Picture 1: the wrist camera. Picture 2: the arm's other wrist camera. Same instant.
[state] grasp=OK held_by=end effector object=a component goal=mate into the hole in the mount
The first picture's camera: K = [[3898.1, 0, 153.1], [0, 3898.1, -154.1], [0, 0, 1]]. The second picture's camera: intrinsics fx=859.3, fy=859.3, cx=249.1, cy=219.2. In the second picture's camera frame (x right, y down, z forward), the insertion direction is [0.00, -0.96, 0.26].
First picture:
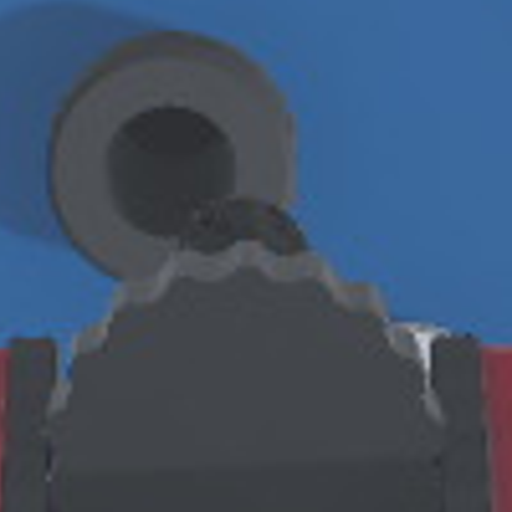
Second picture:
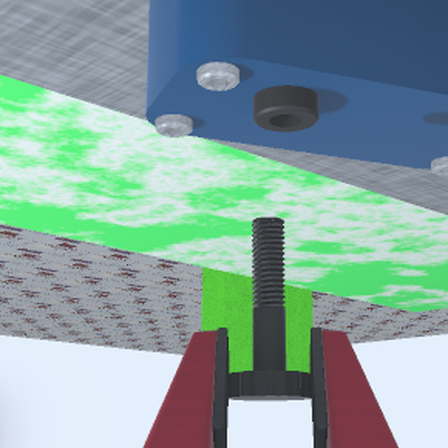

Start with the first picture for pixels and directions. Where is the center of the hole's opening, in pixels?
(170, 172)
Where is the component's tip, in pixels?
(242, 260)
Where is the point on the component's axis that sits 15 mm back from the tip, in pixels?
(243, 368)
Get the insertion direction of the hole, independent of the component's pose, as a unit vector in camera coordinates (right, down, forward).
[0.02, -0.13, 0.99]
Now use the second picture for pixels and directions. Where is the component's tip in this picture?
(268, 220)
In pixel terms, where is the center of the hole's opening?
(286, 120)
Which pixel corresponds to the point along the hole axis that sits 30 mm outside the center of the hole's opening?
(289, 314)
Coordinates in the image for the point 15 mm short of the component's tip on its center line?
(269, 320)
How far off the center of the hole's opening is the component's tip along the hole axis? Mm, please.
15.9 mm
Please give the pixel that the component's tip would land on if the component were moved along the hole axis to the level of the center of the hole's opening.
(267, 121)
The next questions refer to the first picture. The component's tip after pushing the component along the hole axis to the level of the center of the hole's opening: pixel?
(242, 169)
